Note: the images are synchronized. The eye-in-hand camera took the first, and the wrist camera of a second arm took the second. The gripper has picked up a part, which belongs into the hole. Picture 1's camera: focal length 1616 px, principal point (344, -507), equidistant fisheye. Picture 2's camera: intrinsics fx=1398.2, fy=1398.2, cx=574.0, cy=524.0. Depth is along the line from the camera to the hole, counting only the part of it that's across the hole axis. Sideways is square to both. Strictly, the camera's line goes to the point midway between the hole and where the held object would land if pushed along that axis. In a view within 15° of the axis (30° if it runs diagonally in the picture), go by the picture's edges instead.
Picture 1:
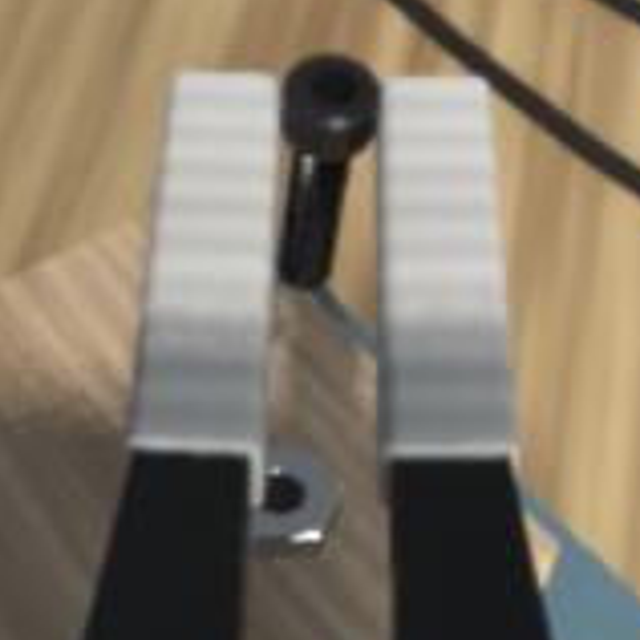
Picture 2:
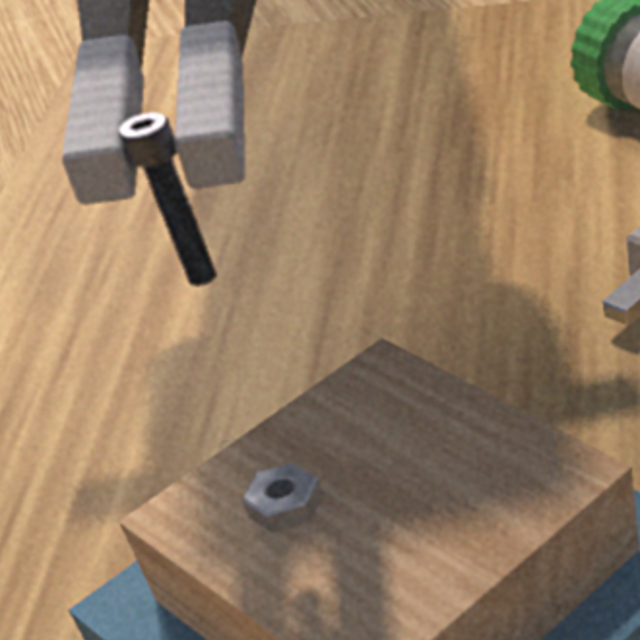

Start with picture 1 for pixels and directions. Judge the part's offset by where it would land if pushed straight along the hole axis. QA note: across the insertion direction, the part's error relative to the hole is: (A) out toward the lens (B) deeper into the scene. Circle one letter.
A
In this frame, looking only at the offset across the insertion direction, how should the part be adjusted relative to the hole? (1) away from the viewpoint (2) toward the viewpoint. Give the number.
1
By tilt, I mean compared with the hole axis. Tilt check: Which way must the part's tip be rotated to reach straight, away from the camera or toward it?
The tip must be rotated 2.7° toward the camera.
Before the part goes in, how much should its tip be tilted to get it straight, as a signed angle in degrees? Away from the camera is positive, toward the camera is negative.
-2.7°
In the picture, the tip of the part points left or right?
left
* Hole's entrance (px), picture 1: (280, 491)
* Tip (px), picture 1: (303, 270)
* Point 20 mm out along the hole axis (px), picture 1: (286, 380)
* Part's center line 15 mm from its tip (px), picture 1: (323, 149)
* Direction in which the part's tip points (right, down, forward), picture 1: [-0.10, 0.87, 0.49]
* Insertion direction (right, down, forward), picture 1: [-0.06, 0.89, 0.45]
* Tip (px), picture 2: (203, 278)
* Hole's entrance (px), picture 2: (279, 487)
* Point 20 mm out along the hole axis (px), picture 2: (243, 381)
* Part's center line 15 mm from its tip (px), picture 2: (162, 174)
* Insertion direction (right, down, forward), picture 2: [0.10, 0.70, 0.70]
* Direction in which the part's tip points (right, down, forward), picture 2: [0.15, 0.73, 0.67]
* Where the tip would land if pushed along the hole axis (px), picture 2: (274, 485)
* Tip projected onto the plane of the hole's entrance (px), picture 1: (288, 498)
